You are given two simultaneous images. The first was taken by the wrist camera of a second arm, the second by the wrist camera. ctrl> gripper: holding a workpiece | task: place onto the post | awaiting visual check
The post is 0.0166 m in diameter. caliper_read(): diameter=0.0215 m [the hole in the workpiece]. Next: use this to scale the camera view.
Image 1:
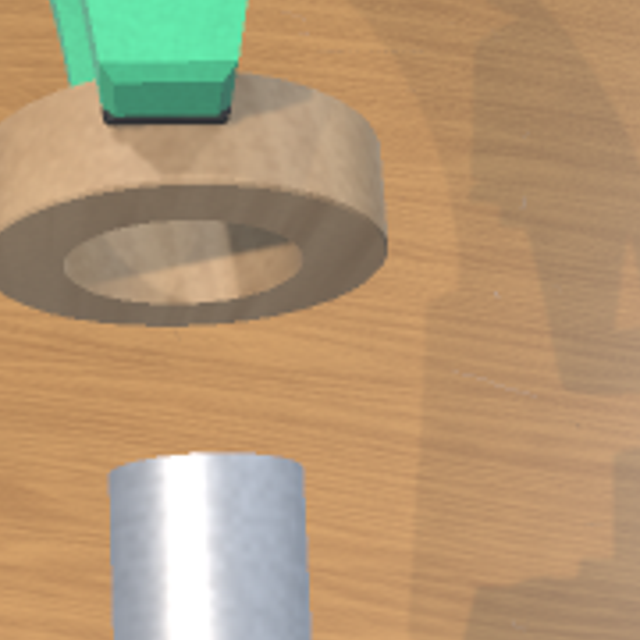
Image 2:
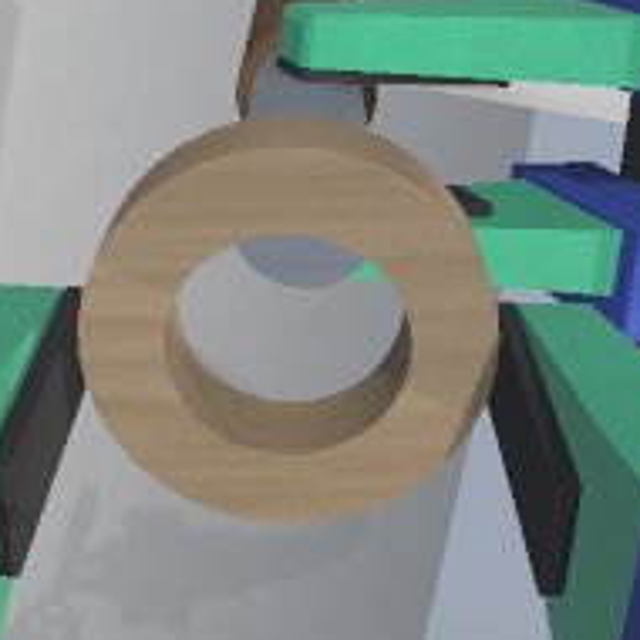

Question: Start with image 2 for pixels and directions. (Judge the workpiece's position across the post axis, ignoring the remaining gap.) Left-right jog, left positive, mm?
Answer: -1 mm
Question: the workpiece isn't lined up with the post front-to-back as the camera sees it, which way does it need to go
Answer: forward, toward the camera
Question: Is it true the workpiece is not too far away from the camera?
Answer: No
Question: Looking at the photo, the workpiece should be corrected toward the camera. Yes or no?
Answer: Yes
